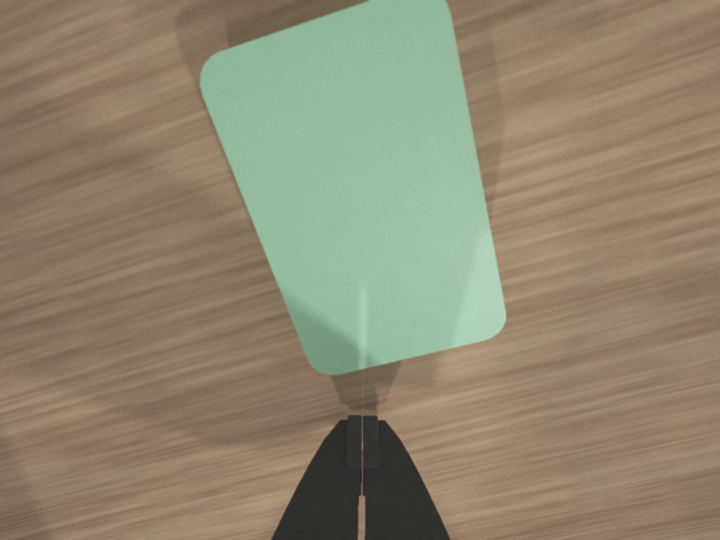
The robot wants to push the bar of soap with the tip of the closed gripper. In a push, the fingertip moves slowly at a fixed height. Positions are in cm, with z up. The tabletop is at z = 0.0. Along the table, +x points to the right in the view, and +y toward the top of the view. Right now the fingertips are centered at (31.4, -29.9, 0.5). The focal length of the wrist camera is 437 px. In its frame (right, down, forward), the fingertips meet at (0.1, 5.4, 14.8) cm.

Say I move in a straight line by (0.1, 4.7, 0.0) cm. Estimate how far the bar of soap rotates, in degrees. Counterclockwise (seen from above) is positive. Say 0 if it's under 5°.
0

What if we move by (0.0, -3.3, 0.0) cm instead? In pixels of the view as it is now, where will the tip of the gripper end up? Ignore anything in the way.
(362, 498)

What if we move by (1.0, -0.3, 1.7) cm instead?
(394, 477)

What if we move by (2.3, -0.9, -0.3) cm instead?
(426, 443)
